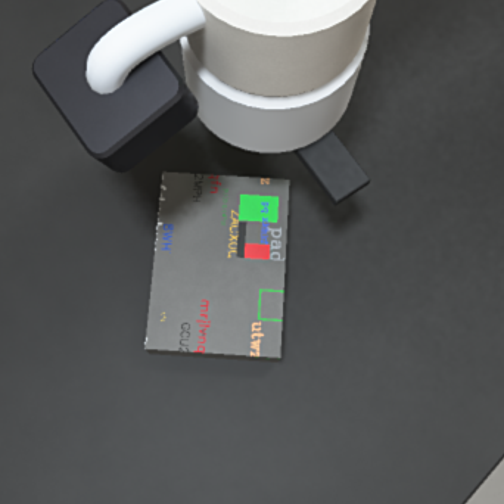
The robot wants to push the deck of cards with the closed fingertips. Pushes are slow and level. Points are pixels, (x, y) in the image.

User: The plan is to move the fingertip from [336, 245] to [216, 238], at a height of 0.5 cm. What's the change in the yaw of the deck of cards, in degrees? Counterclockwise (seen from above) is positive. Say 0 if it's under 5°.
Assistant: 37
